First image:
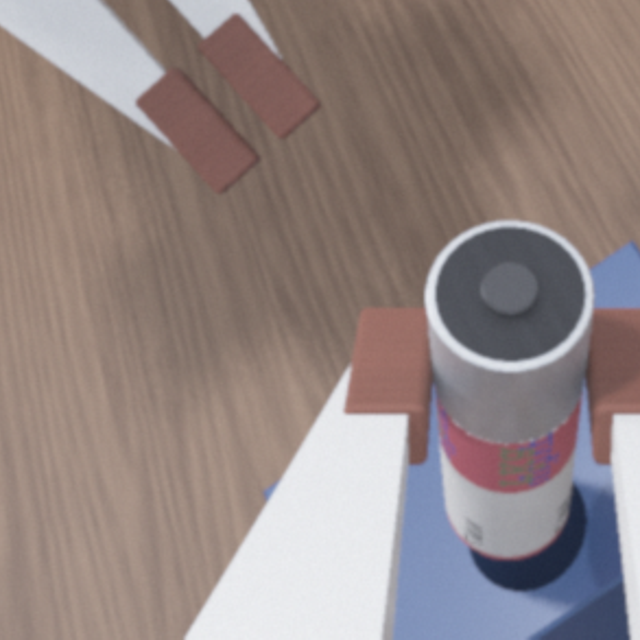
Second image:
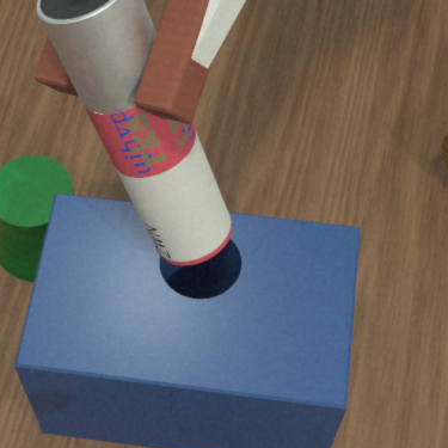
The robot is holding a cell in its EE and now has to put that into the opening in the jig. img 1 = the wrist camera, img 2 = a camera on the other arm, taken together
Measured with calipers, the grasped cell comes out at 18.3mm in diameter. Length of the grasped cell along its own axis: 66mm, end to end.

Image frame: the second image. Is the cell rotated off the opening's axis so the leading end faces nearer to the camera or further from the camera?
Nearer
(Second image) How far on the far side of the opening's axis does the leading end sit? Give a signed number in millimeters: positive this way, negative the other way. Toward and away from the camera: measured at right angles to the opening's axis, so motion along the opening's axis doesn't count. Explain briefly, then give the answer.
The second image: leading end at (194, 235), opening at (200, 262)
The first image: leading end at (507, 498), opening at (526, 526)
Let g be the gap along the axis, d the offset away from the second image's camera, and s the offset to the right in the second image
s ≈ -1.5 mm
In the second image it looks 6.1 mm out along the axis: 0.5 g + 0.86 d + 0.01 s = 6.1
In the first image it looks 4.6 mm out along the axis: 0.46 g - 0.87 d + 0.2 s = 4.6
Solving: g = 11.5 mm, d = 0.4 mm
=> 0.4
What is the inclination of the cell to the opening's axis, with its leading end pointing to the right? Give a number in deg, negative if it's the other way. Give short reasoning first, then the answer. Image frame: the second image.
Leading end at (194, 235)
50 mm back along its center line: (113, 57)
If it were straight, that would be at (195, 88)
The difference has a component of 83.4 px to the left
At about 5.43 px/mm, that's 83.4 / 5.43 = 15.4 mm
Its rear end leans asin(15.4 / 50) = 18° that way, so its leading end points to the right
=> 18
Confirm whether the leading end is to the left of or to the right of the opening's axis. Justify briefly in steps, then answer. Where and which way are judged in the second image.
Leading end at (194, 235), opening at (200, 262)
Gap along the axis ≈ 11.5 mm
Pushed straight in, it lands at (194, 261)
Its miss has a component of 6.1 px to the left
Scale that way ≈ 4.18 px/mm
Offset = 6.1 / 4.18 = 1.5 mm
=> Left
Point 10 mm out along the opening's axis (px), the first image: (502, 505)
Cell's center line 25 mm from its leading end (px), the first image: (508, 433)
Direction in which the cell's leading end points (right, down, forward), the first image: [0.00, 0.57, 0.82]
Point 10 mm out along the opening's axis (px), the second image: (200, 240)
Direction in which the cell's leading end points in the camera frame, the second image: [0.33, 0.57, 0.75]
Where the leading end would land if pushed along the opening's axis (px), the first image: (534, 521)
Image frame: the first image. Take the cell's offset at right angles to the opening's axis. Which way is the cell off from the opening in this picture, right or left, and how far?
Right, 1.4 mm
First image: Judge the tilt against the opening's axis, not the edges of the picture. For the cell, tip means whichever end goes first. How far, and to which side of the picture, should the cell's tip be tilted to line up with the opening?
22° to the right
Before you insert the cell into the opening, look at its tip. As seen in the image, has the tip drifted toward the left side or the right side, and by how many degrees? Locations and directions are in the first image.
The left side, 22 degrees
